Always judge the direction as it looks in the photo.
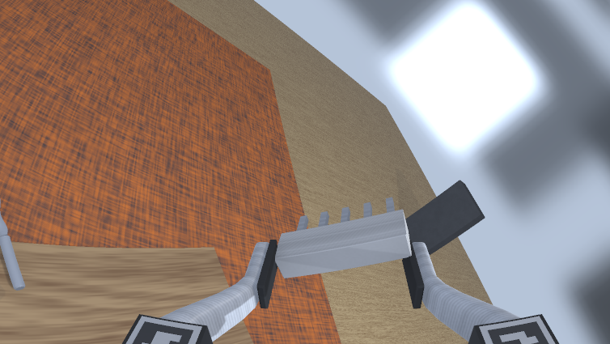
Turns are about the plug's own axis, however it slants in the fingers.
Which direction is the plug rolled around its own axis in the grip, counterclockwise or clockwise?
counterclockwise
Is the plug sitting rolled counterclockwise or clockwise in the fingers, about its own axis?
counterclockwise
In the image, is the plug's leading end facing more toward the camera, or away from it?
away
